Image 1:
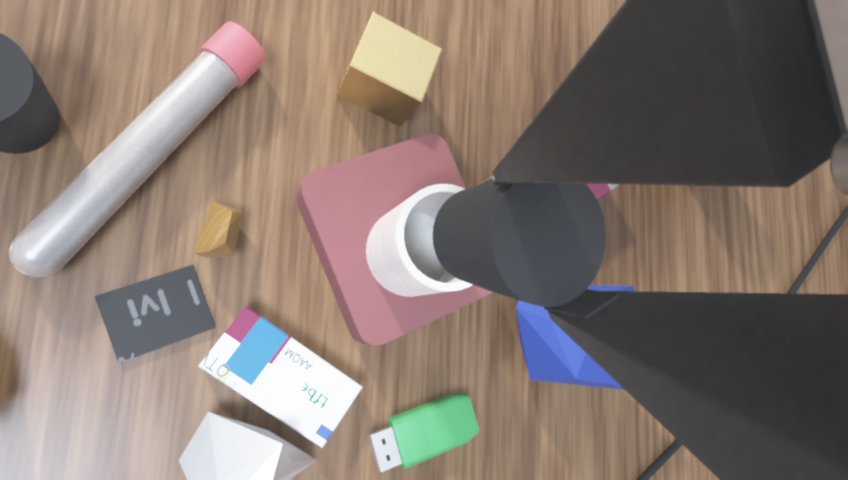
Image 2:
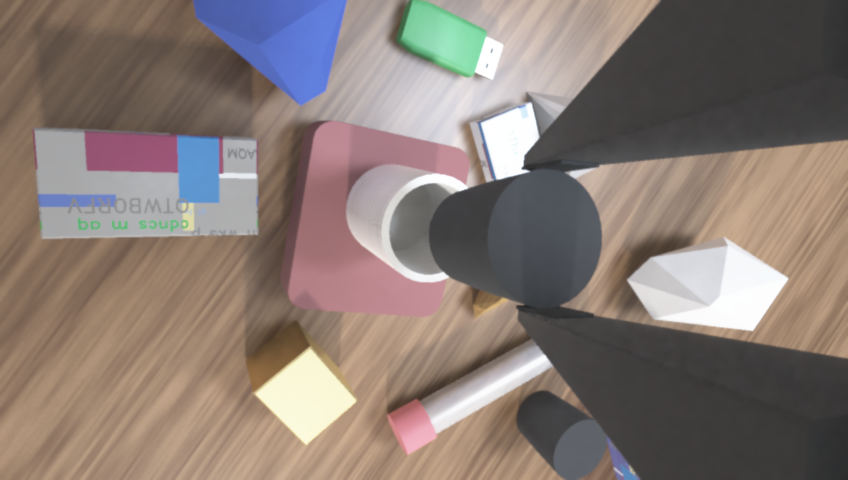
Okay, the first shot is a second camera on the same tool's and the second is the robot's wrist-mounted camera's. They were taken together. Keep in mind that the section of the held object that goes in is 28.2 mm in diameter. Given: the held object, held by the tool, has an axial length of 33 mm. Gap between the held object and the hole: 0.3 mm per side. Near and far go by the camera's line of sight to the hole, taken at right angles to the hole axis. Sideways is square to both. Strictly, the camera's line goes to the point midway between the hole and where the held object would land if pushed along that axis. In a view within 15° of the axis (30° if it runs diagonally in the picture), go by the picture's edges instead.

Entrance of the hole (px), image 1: (448, 236)
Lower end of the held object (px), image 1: (475, 235)
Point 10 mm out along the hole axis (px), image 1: (460, 231)
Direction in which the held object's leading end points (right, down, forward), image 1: [-0.41, -0.02, 0.91]
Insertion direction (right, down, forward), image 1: [-0.33, 0.14, 0.93]
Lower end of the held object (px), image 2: (471, 236)
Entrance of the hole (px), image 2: (433, 229)
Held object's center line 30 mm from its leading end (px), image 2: (538, 238)
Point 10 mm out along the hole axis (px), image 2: (447, 235)
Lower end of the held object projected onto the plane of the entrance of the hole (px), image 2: (439, 222)
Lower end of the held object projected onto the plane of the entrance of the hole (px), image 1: (446, 245)
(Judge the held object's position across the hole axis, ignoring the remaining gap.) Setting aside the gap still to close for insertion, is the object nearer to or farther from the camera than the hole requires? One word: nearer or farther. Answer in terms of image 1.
nearer
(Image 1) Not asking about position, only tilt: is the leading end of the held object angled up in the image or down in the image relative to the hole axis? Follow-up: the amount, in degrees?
Up, 10.4°
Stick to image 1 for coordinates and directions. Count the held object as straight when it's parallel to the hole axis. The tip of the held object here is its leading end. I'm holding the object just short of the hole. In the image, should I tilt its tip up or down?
Down
